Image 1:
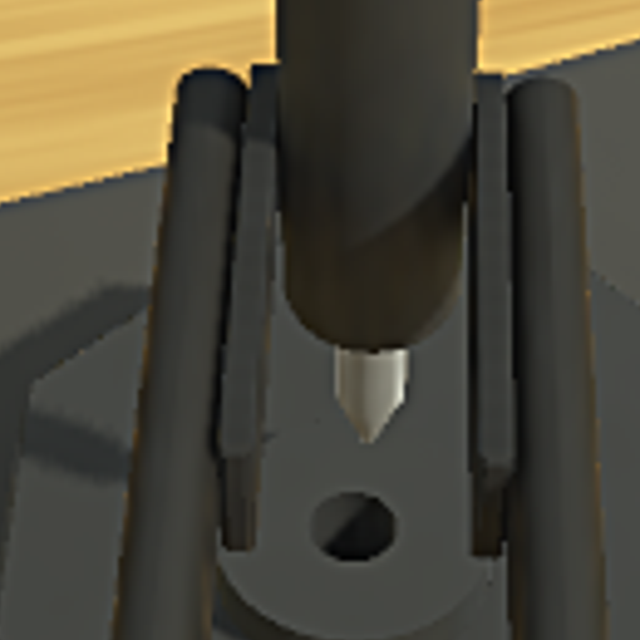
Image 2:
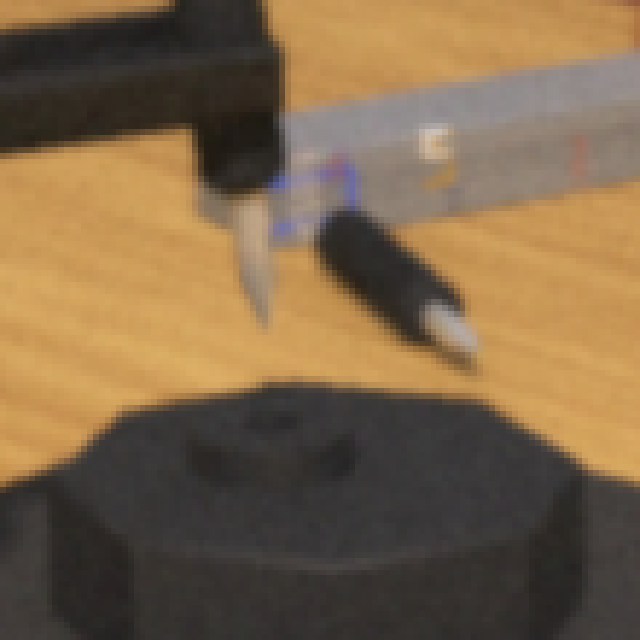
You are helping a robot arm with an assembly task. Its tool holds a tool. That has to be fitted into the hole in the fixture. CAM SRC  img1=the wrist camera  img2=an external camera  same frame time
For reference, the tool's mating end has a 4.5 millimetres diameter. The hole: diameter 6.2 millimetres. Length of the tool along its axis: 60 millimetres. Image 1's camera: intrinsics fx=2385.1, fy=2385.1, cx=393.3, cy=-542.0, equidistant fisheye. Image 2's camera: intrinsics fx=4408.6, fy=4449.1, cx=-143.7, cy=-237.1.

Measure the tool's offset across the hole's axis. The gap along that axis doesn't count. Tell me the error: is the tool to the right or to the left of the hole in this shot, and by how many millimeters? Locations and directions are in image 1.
To the right, 0.9 millimeters
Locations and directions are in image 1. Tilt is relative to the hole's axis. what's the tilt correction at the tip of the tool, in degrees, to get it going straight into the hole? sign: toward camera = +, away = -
+7°
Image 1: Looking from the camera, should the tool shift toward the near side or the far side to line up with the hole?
Far side
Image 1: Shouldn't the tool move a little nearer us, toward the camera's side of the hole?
No
